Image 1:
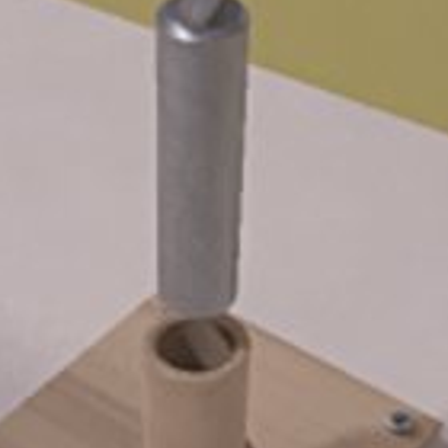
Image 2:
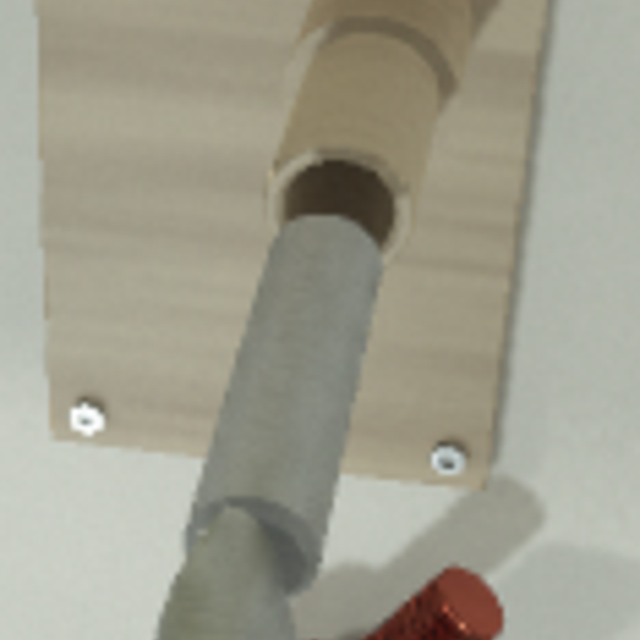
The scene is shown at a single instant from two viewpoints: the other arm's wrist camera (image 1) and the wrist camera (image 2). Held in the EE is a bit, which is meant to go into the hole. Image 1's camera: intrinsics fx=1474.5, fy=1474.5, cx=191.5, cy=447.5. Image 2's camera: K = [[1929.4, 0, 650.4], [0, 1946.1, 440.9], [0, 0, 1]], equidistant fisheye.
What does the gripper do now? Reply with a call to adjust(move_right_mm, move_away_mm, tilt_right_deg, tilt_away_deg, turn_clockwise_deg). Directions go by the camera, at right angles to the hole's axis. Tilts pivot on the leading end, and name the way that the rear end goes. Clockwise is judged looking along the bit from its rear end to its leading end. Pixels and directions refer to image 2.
adjust(0.0, -0.1, 0, 0, 0)
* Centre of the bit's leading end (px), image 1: (197, 297)
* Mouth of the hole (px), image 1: (196, 341)
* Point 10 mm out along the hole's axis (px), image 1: (197, 285)
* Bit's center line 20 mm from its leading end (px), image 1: (199, 173)
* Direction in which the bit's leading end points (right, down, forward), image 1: [-0.01, 0.68, 0.73]
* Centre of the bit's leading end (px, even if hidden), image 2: (326, 258)
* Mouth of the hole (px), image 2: (338, 213)
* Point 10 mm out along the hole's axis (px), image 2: (323, 269)
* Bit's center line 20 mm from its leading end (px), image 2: (293, 385)
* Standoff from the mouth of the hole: 8 mm
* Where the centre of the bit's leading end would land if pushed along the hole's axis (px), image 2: (338, 214)
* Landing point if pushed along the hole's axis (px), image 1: (196, 341)
